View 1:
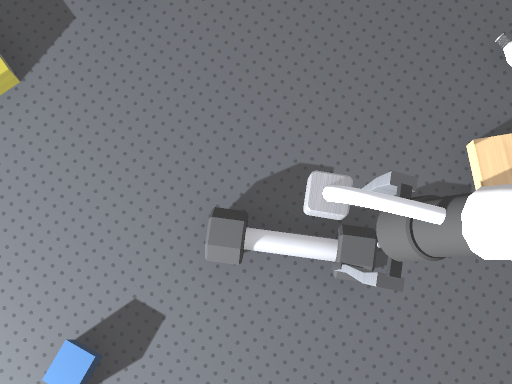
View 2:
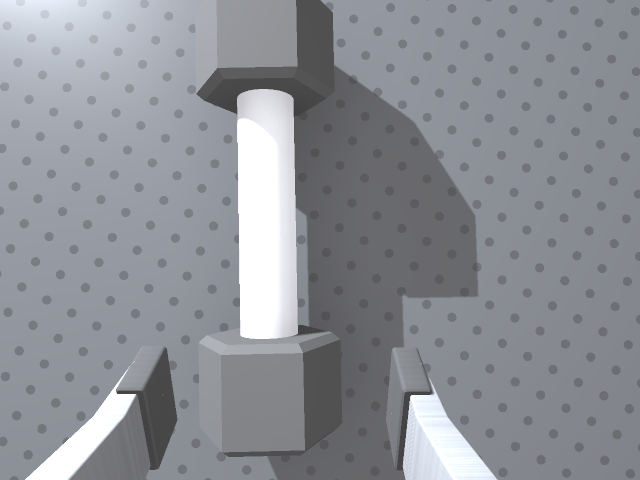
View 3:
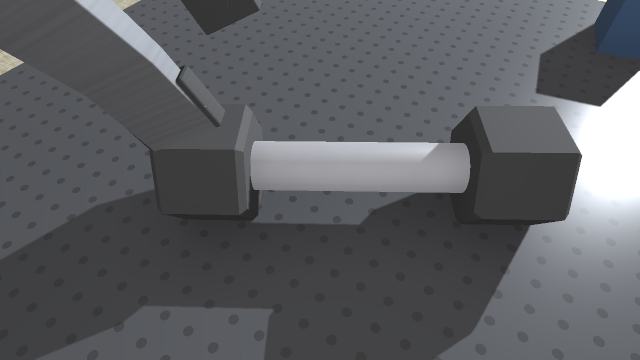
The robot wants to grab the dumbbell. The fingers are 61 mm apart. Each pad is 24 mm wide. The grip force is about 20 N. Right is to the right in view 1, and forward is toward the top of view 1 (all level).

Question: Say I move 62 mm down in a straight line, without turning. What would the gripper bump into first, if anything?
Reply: The dumbbell
